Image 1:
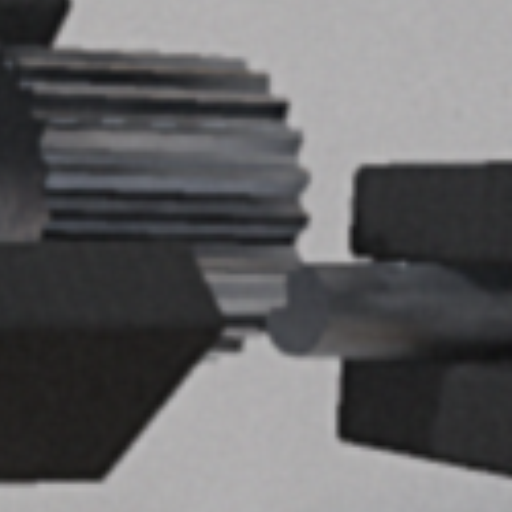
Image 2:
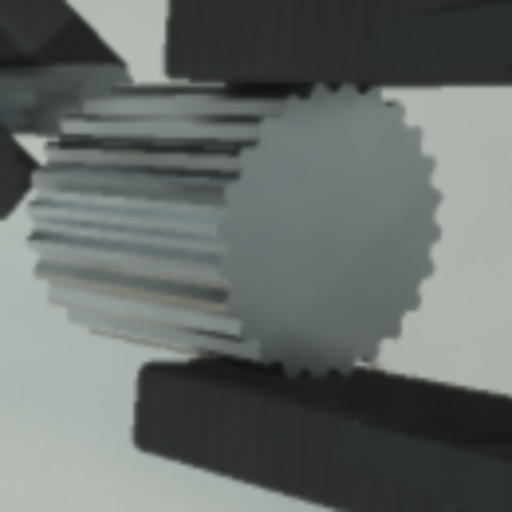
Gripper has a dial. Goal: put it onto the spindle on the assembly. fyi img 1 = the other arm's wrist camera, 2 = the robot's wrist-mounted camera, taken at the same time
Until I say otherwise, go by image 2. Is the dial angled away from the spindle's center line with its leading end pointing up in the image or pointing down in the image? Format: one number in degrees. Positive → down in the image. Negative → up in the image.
0

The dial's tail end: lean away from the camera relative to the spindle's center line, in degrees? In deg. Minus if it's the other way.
0

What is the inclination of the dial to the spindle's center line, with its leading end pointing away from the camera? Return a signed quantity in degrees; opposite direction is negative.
0

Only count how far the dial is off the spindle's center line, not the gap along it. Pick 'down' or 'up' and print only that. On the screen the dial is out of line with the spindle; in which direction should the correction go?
up

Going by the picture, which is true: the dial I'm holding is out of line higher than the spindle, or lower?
lower

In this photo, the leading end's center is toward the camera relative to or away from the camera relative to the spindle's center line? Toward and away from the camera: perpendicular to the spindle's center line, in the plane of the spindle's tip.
Away

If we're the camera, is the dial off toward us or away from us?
away from us
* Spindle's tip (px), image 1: (294, 309)
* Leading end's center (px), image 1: (204, 210)
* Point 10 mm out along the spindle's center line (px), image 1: (171, 307)
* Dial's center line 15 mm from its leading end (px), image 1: (27, 205)
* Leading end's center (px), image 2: (129, 211)
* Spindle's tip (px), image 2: (108, 101)
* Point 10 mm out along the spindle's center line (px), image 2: (200, 101)
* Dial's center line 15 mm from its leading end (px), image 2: (277, 226)
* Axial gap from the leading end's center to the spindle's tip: 3 mm
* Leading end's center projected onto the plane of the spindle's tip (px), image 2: (105, 209)
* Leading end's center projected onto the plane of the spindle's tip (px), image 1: (235, 211)
